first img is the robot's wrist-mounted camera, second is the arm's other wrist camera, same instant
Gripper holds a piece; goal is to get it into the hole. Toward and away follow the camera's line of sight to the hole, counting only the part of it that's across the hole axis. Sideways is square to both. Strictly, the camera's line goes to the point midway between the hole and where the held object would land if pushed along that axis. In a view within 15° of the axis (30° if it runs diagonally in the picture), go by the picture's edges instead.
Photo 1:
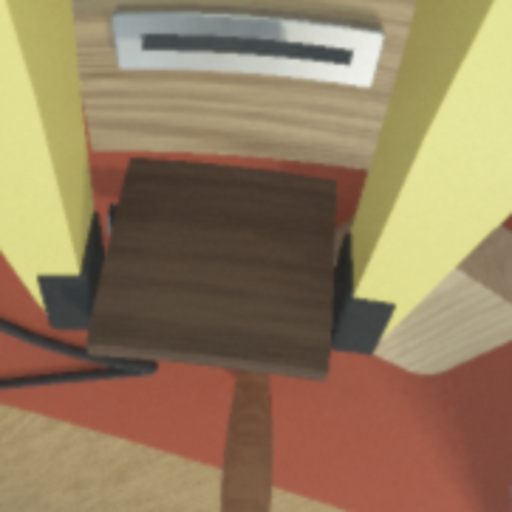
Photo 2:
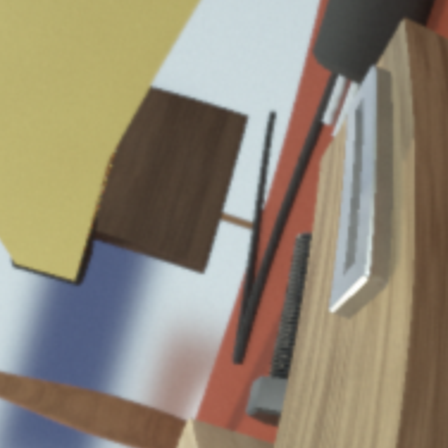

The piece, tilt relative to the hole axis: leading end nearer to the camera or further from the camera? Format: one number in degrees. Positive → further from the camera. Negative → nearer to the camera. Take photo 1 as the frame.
-1
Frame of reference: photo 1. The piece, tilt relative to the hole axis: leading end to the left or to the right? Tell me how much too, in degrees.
2° right
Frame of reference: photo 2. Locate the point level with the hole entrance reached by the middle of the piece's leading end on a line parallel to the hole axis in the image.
[321, 220]
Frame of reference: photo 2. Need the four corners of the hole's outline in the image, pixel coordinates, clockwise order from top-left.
[363, 95], [354, 263], [343, 275], [355, 109]
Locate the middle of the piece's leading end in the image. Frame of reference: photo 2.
[229, 188]
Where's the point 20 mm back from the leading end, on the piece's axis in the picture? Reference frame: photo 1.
[221, 250]
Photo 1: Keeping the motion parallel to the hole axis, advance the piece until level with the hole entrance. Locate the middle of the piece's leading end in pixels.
[237, 109]
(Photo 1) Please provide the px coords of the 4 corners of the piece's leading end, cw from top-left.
[129, 156], [336, 179], [333, 191], [131, 169]
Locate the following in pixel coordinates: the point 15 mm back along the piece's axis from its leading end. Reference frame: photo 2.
[154, 164]
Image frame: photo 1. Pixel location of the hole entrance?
[247, 46]
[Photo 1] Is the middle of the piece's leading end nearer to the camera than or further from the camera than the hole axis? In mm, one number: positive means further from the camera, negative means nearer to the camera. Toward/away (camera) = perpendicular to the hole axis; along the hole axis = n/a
16.9
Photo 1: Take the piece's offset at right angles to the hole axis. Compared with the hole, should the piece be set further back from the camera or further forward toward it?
Further forward
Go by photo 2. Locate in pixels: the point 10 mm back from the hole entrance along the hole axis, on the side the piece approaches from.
[303, 155]
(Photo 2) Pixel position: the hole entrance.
[356, 175]
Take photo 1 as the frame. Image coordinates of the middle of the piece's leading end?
[232, 171]
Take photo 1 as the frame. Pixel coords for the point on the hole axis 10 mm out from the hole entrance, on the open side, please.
[244, 75]
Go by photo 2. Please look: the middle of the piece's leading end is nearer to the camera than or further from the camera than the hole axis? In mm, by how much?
13.4 mm further
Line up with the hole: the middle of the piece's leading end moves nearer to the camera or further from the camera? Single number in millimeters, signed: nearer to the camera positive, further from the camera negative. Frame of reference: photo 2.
13.4
